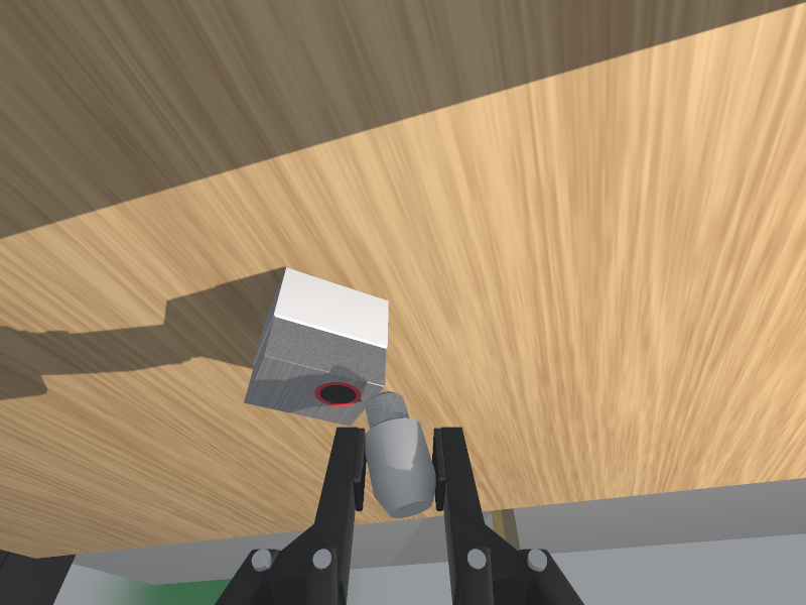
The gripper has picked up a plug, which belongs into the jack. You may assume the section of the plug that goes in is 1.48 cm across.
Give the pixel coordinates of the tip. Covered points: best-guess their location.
(383,398)

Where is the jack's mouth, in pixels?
(337,394)

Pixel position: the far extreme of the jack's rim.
(337,403)

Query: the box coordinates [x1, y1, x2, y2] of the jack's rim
[319, 384, 356, 403]

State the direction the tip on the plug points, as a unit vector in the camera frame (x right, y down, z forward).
[-0.25, -0.72, 0.64]

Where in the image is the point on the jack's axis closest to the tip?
(335,420)

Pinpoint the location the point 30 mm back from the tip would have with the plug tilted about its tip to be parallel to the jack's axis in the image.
(381,480)

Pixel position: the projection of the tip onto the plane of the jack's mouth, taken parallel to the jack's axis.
(384,372)

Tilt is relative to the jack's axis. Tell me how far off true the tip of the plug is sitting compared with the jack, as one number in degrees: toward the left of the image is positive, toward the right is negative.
14°

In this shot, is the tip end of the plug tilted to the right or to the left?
It's tilted to the left.

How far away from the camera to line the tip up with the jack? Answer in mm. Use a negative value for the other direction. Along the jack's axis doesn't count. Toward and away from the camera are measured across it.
+19.1

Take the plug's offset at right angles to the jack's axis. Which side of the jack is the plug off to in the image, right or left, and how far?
Right, 18.1 mm
